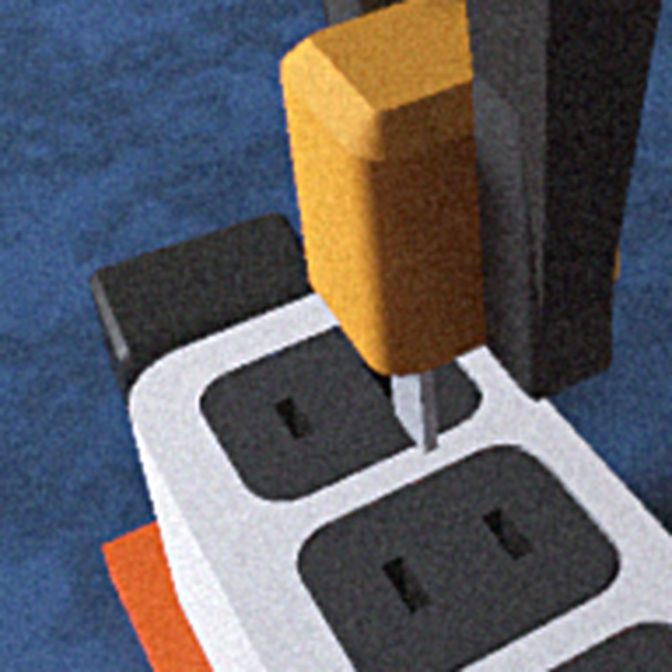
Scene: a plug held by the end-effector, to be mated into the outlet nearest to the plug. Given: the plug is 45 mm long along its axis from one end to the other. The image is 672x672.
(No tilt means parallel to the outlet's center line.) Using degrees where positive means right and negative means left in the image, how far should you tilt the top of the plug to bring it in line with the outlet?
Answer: -2°
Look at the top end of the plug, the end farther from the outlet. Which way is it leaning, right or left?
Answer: Right
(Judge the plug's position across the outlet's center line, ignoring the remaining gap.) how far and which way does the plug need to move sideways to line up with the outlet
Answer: 3.3 mm left
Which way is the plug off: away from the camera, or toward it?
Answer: toward
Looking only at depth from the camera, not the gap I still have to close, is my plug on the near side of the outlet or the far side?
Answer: It's on the near side.
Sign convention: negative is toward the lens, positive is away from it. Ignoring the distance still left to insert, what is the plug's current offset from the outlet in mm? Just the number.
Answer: -1.0
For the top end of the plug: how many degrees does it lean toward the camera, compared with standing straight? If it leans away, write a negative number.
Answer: +4°
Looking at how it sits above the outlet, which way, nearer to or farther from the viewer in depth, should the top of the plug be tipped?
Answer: Away from the viewer
